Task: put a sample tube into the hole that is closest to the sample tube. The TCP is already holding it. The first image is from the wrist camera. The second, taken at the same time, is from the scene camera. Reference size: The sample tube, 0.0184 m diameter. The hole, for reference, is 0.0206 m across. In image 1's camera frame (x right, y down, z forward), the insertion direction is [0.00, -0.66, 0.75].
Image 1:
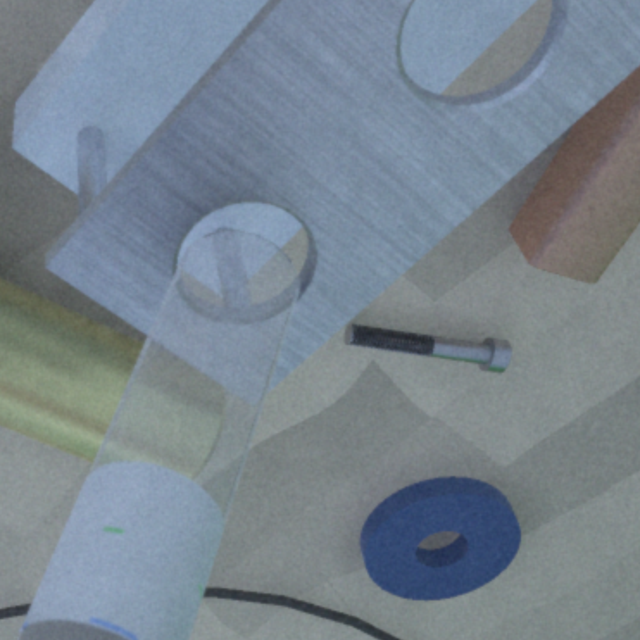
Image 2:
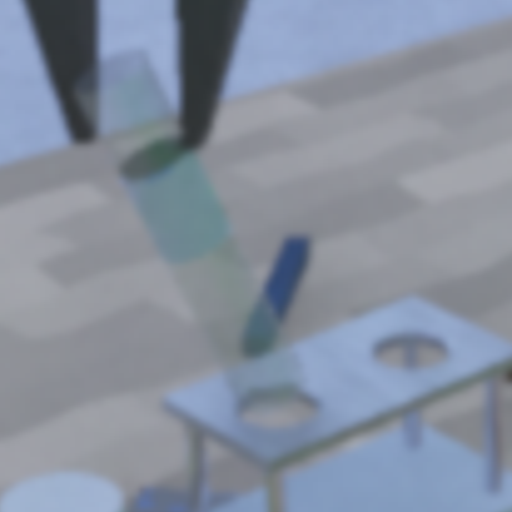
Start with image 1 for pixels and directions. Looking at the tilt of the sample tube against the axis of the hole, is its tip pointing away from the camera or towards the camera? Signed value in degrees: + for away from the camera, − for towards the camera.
-3

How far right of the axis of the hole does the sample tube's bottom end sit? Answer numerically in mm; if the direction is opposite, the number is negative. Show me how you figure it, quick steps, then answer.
Tip at (240, 276), hole at (244, 265)
Gap along the axis ≈ 3.1 mm
Pushed straight in, it lands at (237, 265)
Its miss has a component of 6.8 px left
Scale that way ≈ 6.64 px/mm
Offset = 6.8 / 6.64 = 1.0 mm
Answer: -1.0
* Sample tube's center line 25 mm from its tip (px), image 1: (197, 389)
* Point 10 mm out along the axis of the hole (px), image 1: (252, 301)
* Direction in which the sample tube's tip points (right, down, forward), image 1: [0.33, -0.73, 0.60]
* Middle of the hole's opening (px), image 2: (278, 405)
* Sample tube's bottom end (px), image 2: (273, 394)
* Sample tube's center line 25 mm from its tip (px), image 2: (233, 315)
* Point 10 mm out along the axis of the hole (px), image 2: (276, 370)
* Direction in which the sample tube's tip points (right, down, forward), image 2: [0.38, 0.73, 0.56]
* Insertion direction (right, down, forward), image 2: [0.03, 0.84, 0.54]
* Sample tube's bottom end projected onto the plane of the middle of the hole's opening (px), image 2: (274, 405)
